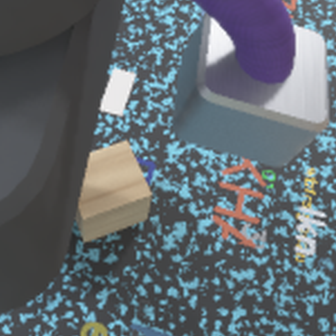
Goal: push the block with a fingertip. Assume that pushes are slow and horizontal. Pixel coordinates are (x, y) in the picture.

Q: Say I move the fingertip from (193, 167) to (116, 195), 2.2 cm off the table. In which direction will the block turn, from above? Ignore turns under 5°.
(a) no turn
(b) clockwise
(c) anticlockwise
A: b
